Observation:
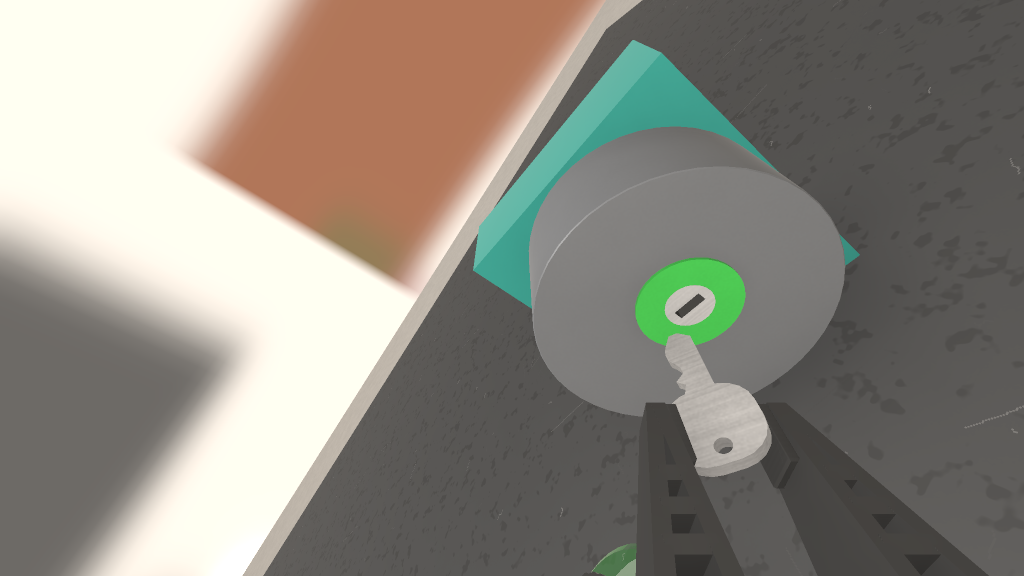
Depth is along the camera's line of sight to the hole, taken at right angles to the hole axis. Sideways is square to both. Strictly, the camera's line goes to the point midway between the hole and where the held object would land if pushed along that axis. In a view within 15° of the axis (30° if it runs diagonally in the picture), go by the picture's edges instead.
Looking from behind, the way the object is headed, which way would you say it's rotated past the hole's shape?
Clockwise.

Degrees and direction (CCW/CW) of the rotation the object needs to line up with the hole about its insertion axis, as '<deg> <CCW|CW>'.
21.4 CCW

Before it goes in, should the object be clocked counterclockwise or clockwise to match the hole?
counterclockwise

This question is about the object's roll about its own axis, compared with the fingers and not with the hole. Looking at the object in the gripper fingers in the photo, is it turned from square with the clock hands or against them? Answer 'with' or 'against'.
against

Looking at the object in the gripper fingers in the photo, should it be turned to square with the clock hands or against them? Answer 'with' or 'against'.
with

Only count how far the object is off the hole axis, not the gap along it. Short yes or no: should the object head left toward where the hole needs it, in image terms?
No

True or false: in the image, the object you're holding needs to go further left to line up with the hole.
False

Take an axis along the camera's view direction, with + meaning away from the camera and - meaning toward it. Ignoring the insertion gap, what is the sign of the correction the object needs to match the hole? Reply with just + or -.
-
